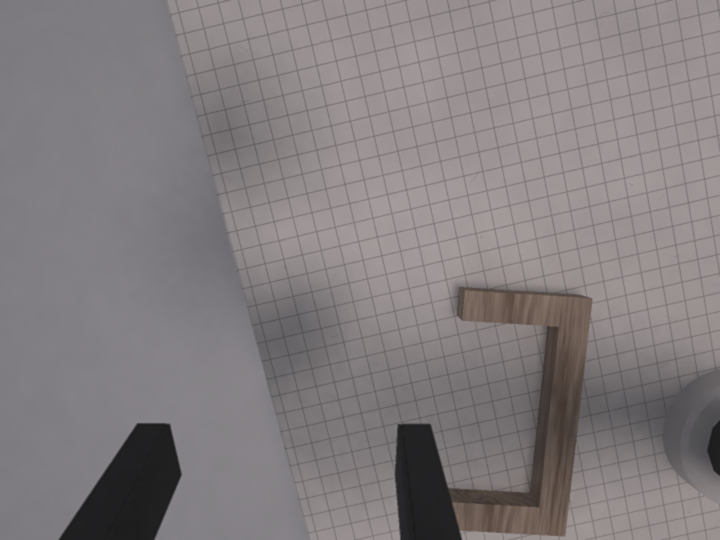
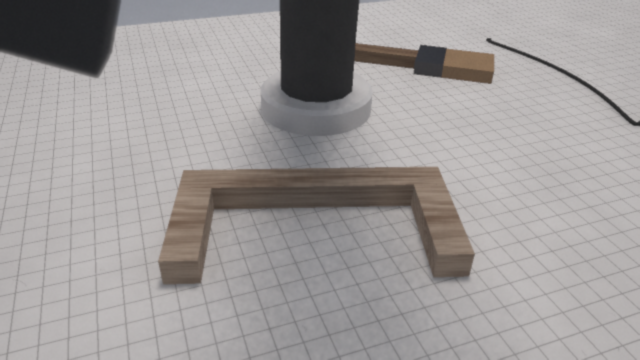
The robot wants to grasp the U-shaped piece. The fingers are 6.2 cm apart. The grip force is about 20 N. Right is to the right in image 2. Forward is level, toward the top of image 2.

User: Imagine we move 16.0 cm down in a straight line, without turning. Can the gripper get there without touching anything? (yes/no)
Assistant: yes
